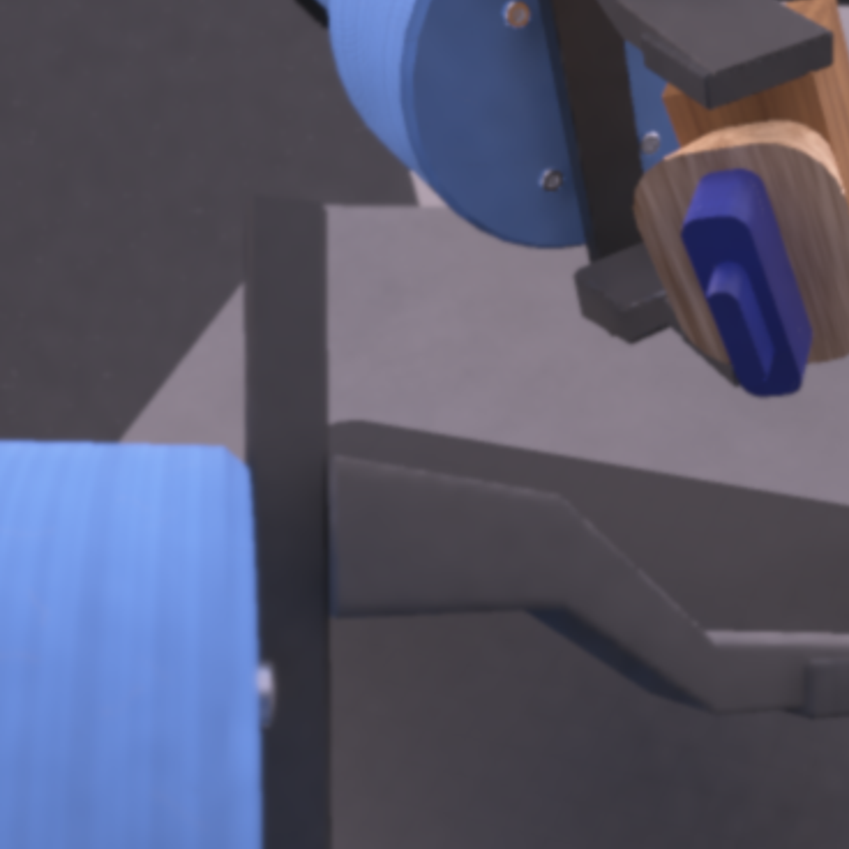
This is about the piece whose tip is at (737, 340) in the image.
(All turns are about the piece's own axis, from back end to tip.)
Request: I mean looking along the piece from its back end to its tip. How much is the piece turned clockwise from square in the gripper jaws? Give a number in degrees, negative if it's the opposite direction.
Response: 13
